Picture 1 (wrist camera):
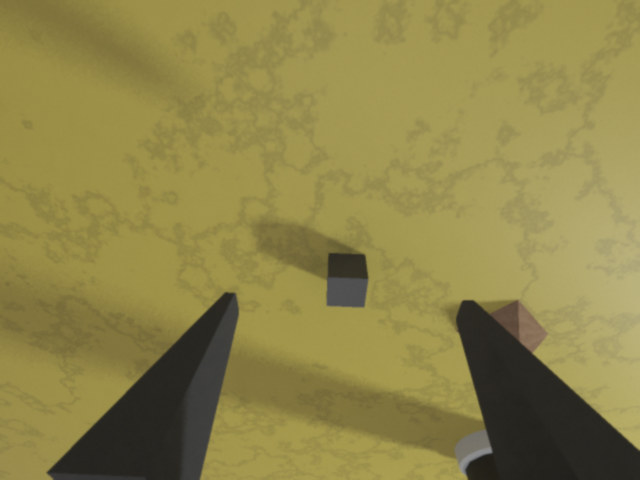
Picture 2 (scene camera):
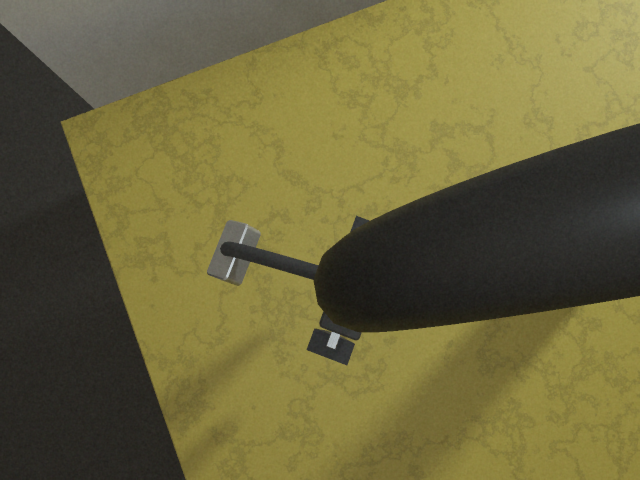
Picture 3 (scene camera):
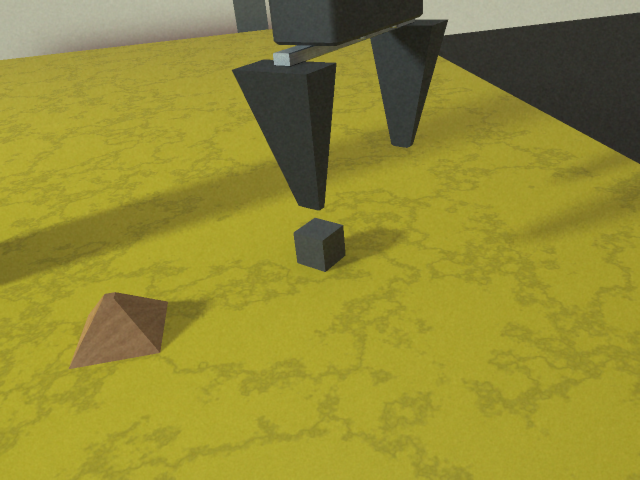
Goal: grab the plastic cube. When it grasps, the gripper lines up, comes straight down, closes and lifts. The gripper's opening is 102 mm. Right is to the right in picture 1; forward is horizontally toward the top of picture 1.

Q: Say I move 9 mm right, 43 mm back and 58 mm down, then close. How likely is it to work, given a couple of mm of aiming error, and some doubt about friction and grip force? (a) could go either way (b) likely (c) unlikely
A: b

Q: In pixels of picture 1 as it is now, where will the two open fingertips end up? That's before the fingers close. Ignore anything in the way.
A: [279, 285] and [430, 290]

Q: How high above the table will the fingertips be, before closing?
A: 14 mm
